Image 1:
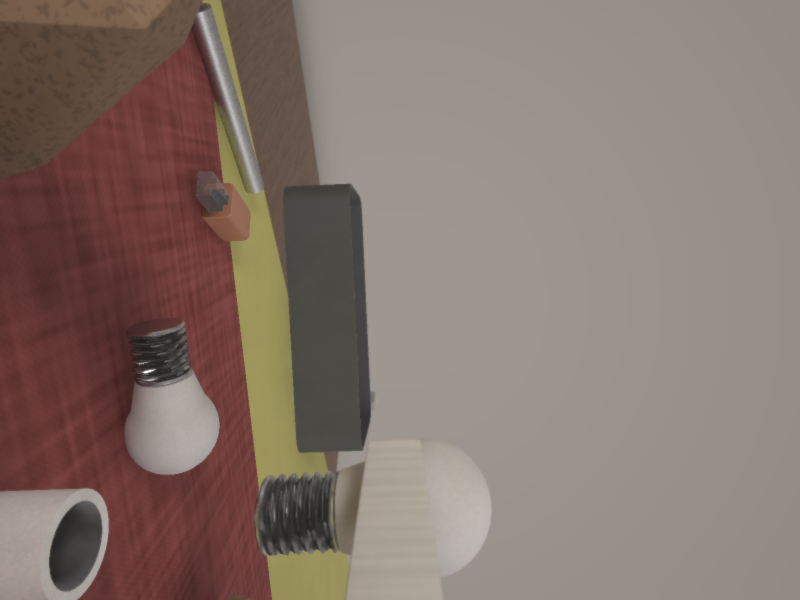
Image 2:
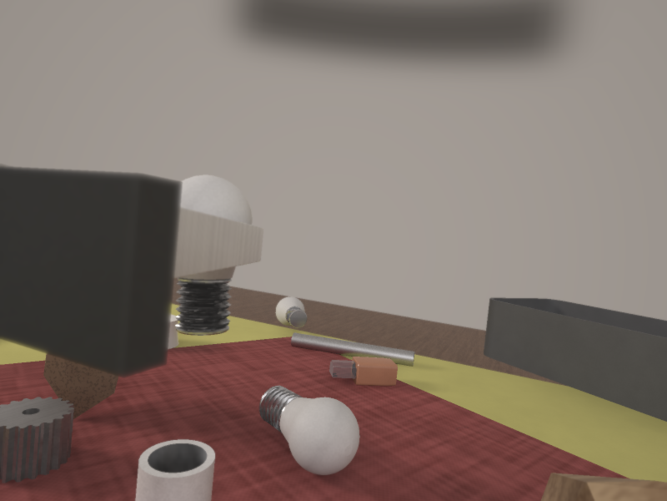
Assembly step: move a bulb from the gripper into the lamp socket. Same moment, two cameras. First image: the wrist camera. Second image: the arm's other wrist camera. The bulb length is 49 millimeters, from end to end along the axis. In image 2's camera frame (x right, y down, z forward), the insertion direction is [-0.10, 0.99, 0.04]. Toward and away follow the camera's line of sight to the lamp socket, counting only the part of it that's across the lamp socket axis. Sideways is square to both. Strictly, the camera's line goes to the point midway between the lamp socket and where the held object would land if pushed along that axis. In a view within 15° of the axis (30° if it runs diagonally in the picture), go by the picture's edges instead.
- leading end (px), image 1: x=266, y=514
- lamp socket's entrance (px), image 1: x=77, y=544
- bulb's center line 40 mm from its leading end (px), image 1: x=448, y=503
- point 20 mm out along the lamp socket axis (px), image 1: x=171, y=541
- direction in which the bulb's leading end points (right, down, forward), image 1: [-0.99, 0.08, 0.06]
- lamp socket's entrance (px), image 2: x=178, y=457
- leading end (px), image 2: x=202, y=330
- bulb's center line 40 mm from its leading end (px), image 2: x=207, y=204
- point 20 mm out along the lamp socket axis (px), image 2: x=183, y=394
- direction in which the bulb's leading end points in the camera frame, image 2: [-0.04, 1.00, 0.02]
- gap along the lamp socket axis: 0.0391 m
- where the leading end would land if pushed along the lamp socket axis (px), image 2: x=192, y=449
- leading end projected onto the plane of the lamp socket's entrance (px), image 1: x=91, y=520
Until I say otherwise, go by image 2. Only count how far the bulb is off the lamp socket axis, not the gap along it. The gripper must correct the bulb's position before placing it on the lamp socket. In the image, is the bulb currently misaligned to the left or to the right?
To the right
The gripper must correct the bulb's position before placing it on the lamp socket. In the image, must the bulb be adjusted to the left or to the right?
To the left
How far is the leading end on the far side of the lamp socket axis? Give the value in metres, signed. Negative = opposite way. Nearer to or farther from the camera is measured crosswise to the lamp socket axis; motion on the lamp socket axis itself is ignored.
0.0040
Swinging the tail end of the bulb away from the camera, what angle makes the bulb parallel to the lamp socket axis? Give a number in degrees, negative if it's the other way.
-2
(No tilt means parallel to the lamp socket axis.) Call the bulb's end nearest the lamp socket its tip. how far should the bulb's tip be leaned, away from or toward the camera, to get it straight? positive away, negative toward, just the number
+2°
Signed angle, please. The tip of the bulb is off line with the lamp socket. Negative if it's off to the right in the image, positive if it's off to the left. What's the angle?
-3°
